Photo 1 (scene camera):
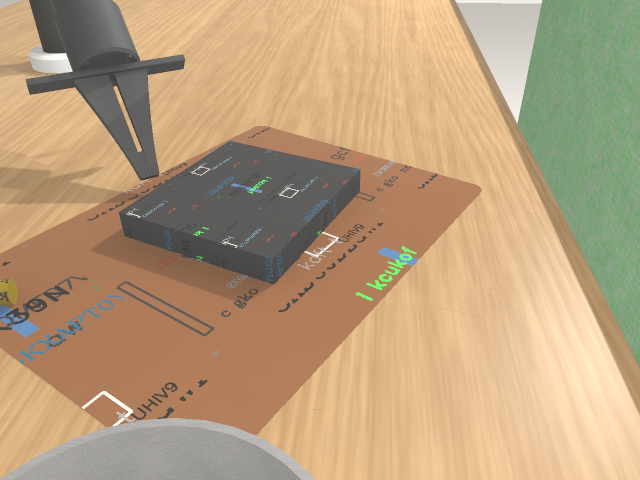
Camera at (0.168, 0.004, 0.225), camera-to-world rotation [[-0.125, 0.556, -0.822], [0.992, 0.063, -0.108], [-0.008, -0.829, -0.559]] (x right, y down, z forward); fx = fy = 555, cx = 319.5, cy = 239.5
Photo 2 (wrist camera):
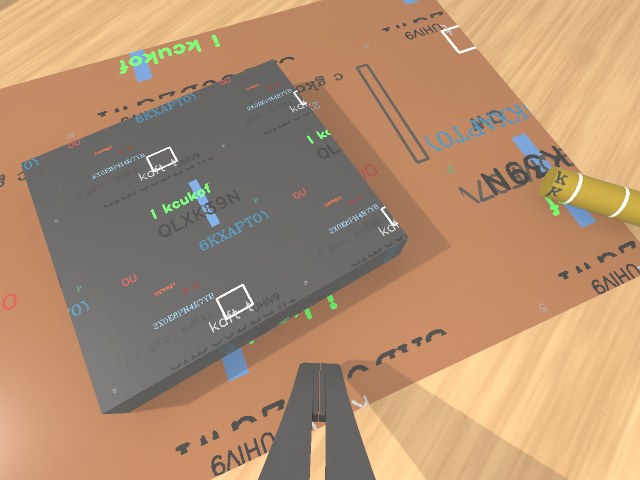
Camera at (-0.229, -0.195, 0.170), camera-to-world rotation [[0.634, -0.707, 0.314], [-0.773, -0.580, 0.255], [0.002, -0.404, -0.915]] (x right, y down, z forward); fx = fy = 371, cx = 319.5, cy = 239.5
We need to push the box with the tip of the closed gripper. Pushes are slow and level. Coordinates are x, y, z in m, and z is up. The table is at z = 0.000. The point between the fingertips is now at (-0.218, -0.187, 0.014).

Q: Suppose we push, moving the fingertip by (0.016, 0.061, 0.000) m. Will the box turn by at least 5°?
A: No
